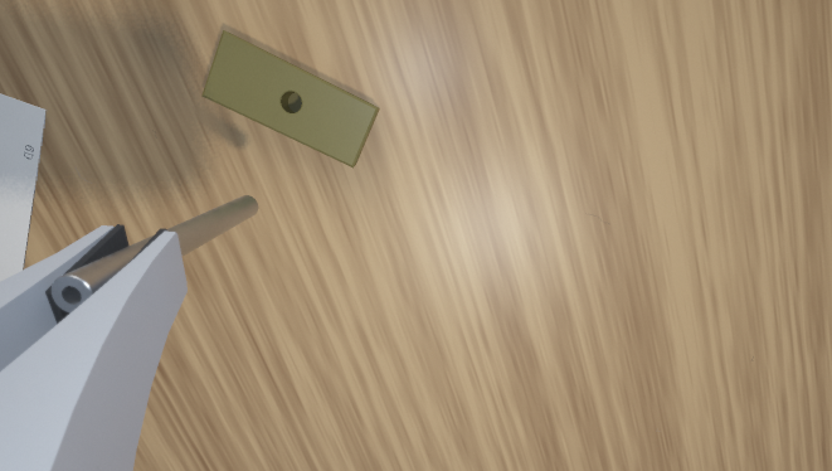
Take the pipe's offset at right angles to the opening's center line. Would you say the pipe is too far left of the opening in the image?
Yes

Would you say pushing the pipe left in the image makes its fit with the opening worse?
Yes

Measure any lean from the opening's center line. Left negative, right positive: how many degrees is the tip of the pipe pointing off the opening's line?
3°

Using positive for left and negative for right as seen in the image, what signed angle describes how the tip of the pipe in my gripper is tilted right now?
-3°

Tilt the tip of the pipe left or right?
Left

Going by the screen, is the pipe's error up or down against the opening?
The error is down on the screen.

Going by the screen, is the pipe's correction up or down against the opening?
The correction is up on the screen.

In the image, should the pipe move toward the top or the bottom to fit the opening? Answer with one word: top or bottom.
top
